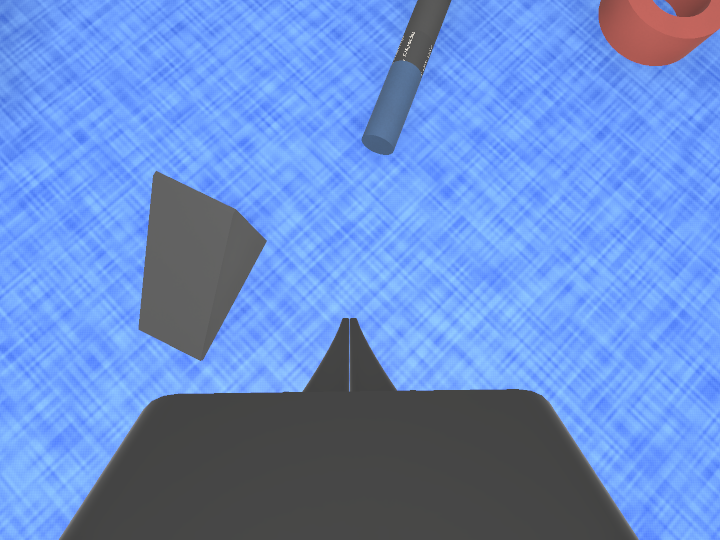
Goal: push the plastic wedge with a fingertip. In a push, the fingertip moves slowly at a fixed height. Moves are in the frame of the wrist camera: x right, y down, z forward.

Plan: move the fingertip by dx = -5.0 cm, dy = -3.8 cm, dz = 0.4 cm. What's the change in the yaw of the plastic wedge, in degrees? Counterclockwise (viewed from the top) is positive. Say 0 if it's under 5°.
17

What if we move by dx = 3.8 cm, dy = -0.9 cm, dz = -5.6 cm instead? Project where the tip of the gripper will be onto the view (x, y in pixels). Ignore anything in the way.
[483, 335]
